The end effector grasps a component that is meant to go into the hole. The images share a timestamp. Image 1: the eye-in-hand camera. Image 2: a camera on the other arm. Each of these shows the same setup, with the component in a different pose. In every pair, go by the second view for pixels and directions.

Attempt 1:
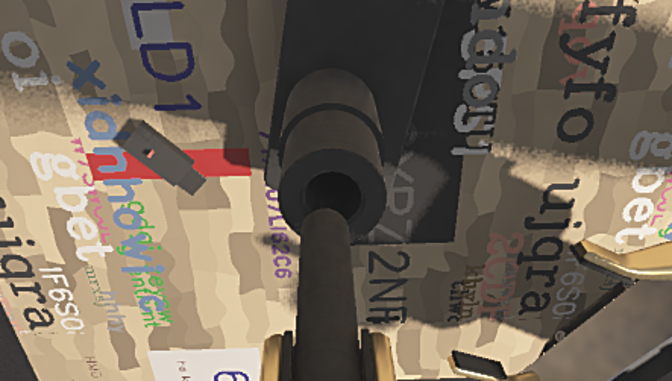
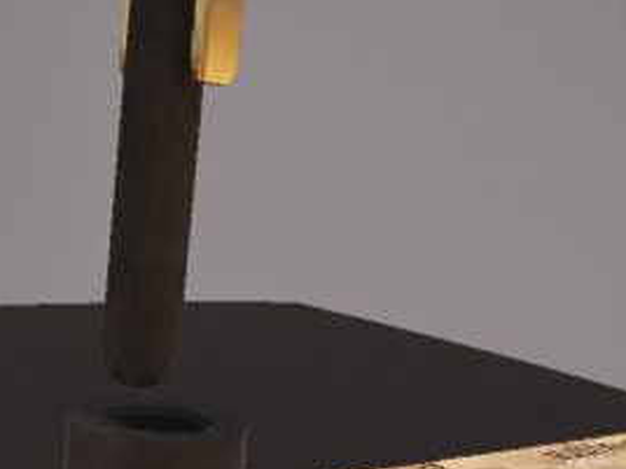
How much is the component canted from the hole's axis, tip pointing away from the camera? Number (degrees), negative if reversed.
+1

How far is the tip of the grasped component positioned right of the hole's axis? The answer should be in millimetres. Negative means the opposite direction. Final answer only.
-3.7

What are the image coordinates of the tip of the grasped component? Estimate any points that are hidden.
(136, 386)

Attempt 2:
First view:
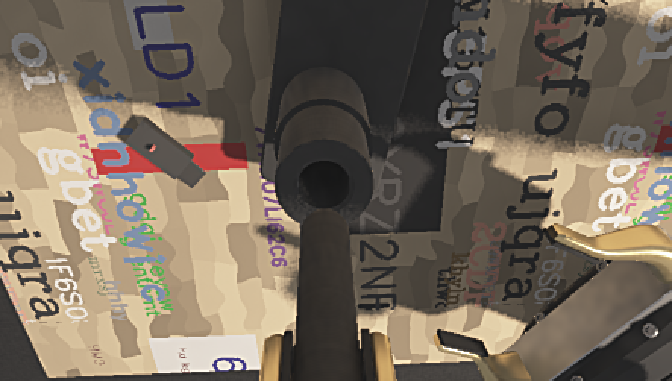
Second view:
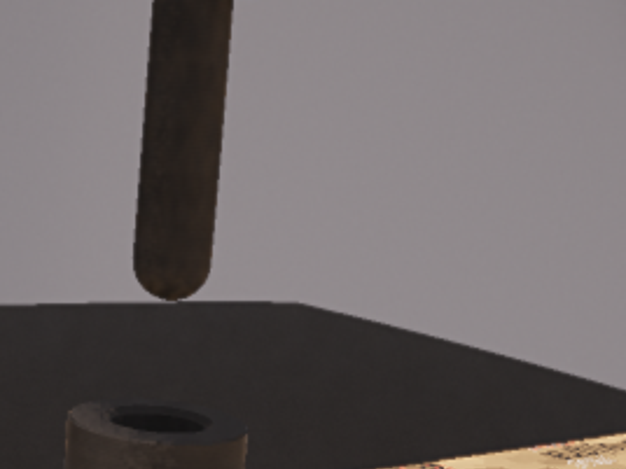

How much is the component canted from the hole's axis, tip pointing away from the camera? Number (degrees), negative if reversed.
0

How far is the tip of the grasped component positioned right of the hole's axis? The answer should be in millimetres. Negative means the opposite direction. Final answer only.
0.0

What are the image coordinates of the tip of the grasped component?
(168, 299)

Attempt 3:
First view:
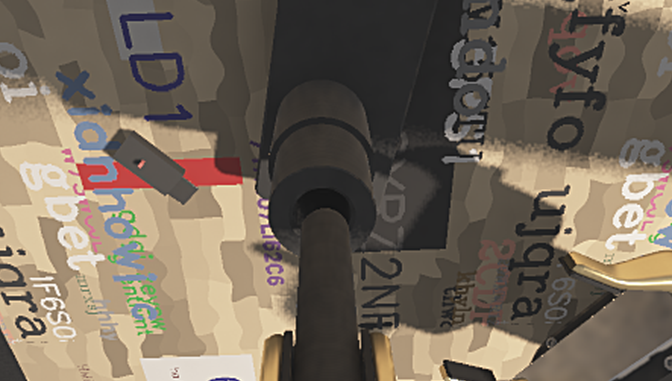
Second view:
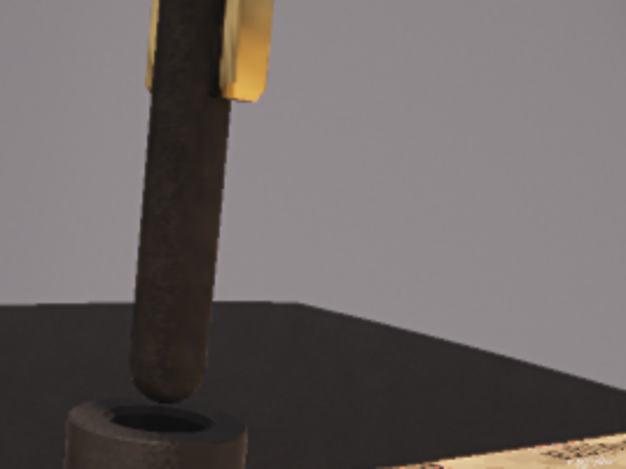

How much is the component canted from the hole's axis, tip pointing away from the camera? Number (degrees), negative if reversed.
0

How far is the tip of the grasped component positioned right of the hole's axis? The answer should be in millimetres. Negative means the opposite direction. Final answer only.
+0.6

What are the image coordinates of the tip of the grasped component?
(163, 402)

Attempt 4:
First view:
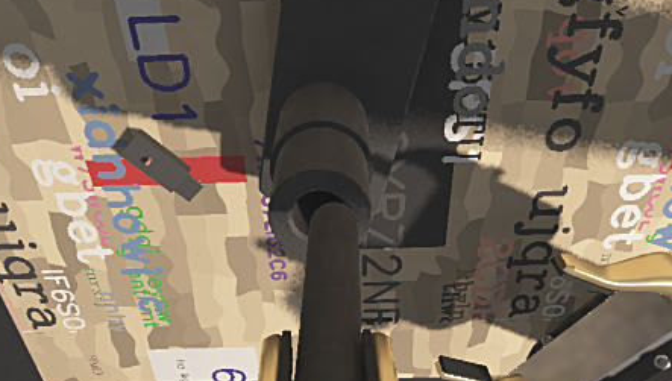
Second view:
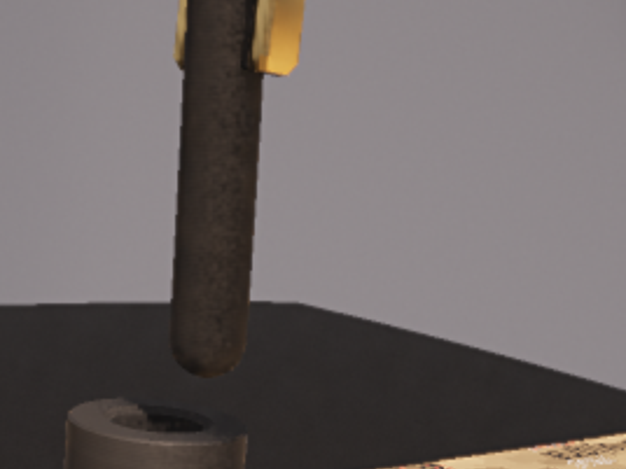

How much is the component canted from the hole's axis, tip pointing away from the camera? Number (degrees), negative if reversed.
0

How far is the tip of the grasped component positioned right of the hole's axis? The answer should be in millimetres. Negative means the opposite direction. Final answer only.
+6.5

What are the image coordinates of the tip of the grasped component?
(205, 376)

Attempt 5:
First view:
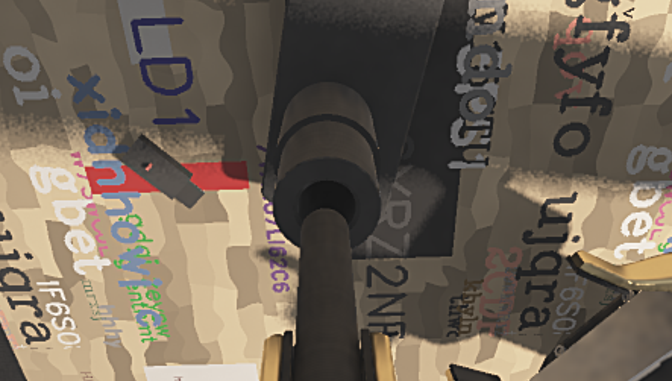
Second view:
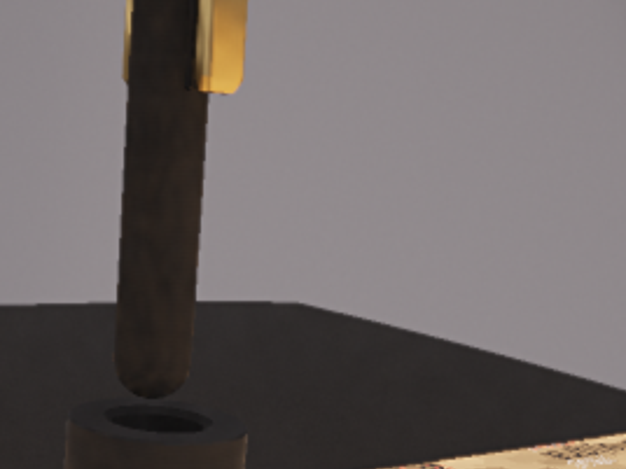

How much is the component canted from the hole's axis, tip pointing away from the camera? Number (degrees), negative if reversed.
+2

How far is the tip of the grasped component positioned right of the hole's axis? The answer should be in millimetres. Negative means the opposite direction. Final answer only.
-1.5

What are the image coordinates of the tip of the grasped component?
(150, 396)

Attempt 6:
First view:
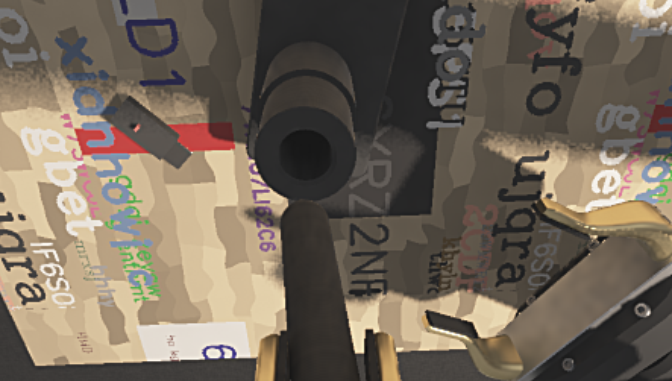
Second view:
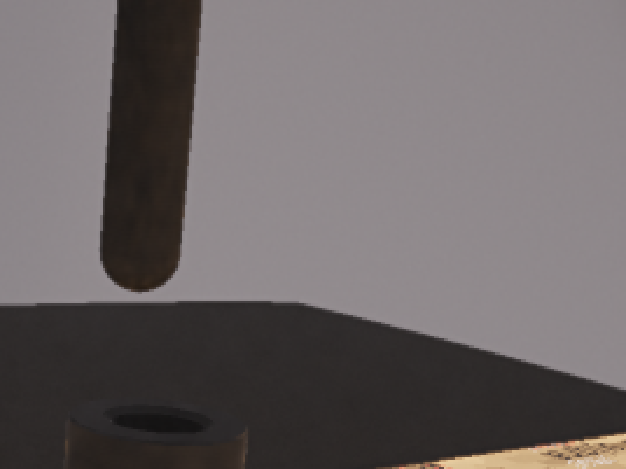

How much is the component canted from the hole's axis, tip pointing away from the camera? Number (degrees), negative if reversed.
+6

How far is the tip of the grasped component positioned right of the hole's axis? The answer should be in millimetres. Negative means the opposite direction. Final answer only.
-4.8

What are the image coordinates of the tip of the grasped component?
(137, 290)
